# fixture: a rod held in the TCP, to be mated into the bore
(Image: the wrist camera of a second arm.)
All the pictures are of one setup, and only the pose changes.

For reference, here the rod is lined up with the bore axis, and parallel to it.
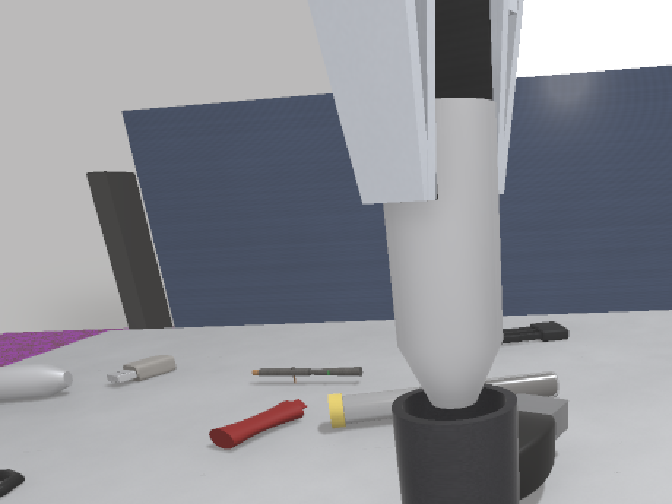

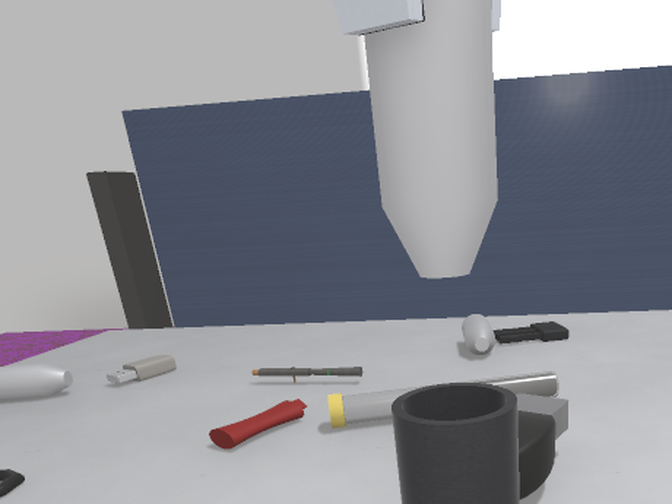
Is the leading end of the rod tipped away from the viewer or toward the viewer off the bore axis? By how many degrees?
0.0°

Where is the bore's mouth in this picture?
[454, 401]

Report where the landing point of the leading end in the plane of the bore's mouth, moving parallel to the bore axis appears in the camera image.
[453, 402]
